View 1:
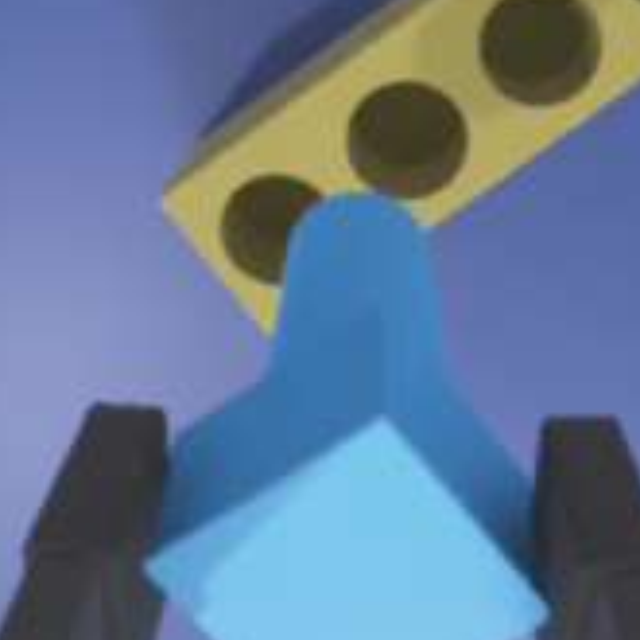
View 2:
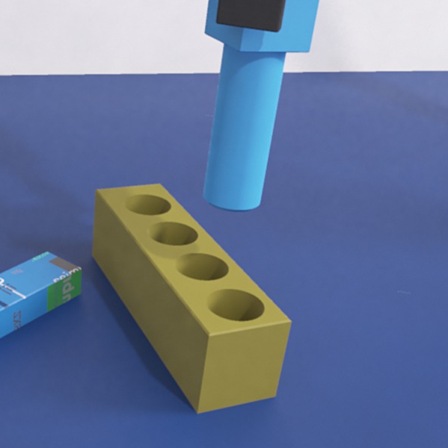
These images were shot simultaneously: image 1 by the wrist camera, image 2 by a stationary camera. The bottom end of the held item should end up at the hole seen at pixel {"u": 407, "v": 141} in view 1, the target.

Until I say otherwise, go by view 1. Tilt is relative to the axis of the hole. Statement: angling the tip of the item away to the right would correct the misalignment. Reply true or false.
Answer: true

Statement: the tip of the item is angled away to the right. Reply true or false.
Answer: false

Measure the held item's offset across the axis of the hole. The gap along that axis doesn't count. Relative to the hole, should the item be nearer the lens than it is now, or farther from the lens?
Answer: Nearer

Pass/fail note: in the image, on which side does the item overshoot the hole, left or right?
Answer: Left

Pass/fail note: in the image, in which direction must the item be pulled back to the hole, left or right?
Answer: Right

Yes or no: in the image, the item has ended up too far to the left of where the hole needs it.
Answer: Yes
